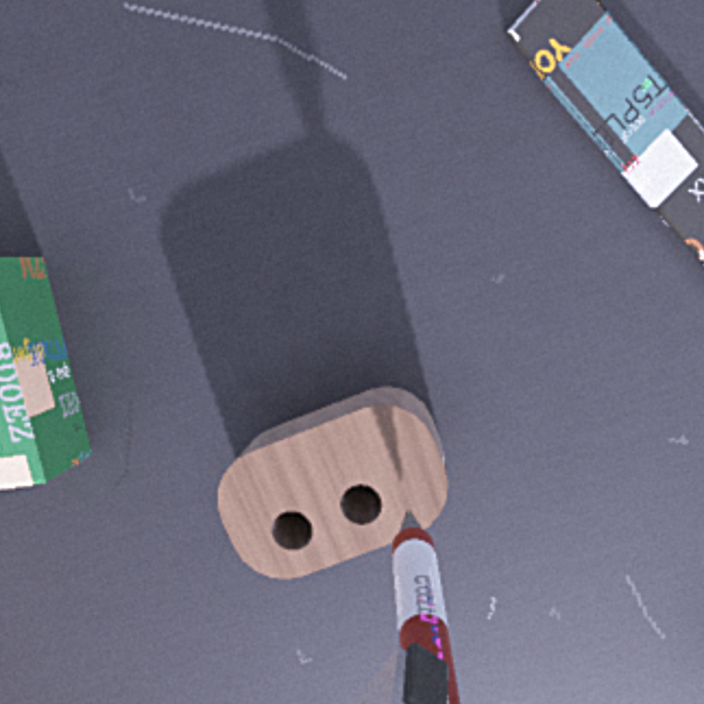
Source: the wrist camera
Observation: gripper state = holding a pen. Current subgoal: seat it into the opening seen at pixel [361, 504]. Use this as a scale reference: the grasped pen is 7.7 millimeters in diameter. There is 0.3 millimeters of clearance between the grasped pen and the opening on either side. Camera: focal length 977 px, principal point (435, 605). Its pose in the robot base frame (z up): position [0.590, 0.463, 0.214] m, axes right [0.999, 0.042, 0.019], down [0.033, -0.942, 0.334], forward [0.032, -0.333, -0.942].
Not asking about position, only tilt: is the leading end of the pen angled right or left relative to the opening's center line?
left
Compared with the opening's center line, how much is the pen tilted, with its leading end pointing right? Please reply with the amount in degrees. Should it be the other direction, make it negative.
-3
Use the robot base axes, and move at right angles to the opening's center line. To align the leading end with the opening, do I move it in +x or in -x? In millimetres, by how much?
-x, 9.5 mm
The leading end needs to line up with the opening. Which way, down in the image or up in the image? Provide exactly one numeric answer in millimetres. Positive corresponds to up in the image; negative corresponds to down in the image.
0.5
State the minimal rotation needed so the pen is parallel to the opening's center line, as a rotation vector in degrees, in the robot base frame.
[-9, -3, 0]
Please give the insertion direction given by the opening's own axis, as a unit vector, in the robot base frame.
[0.00, 0.00, -1.00]
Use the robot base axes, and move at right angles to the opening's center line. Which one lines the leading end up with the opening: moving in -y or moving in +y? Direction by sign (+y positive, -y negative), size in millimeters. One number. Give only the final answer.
0.1
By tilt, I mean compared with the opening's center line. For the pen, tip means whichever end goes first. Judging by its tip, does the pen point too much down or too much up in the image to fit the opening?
up
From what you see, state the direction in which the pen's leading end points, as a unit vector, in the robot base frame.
[-0.06, 0.15, -0.99]
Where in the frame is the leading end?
(408, 510)
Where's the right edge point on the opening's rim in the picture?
(382, 504)
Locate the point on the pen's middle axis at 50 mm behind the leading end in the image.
(424, 639)
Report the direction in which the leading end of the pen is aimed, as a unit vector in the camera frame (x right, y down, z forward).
[-0.07, -0.48, 0.88]
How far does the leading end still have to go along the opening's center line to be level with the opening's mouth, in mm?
Can't tell exactly from nearly end-on: probably 0 to 19 mm. A side view would help.
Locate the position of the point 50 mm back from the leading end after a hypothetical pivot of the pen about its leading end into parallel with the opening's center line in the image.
(406, 592)
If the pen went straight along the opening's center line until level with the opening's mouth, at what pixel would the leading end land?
(408, 506)
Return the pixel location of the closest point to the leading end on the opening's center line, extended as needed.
(360, 508)
